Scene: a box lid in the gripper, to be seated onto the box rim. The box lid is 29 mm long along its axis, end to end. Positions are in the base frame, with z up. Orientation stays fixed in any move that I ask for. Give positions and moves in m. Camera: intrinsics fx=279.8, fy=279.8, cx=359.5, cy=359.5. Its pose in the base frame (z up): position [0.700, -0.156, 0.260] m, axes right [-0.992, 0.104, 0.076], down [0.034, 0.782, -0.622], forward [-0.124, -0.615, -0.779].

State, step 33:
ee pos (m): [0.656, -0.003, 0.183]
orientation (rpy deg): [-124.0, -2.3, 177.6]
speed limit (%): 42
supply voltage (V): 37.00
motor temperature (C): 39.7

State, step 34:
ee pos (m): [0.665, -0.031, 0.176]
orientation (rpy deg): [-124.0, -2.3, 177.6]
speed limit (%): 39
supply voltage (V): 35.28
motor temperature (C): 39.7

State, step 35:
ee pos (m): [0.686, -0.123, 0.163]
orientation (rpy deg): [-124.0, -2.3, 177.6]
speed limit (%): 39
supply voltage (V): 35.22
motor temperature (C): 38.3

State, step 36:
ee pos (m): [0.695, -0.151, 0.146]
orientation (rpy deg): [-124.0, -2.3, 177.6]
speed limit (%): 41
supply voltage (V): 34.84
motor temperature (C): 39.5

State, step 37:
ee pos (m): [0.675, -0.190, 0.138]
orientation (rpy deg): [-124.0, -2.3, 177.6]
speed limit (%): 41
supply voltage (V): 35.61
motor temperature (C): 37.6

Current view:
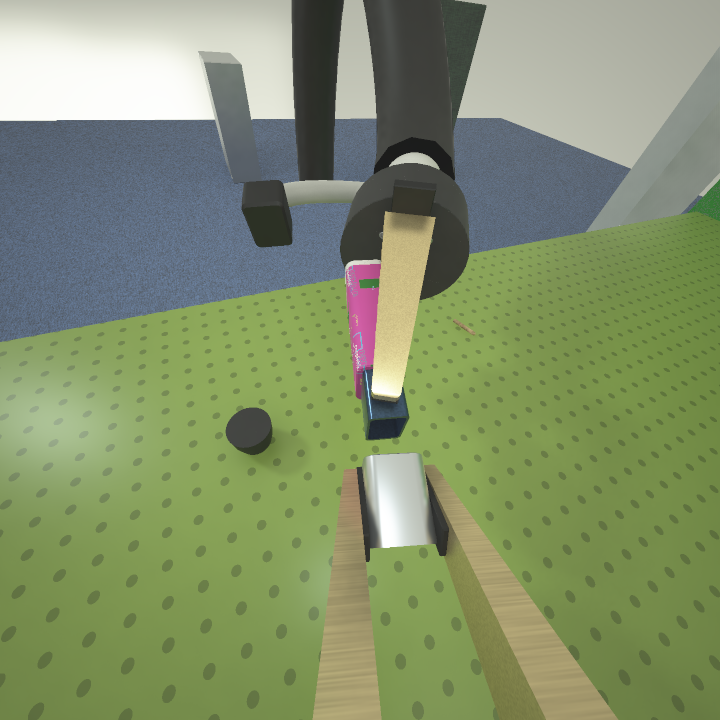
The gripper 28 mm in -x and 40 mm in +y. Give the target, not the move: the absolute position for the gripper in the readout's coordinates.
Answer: [0.647, -0.150, 0.138]
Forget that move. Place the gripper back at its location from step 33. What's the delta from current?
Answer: [-0.019, 0.187, 0.045]
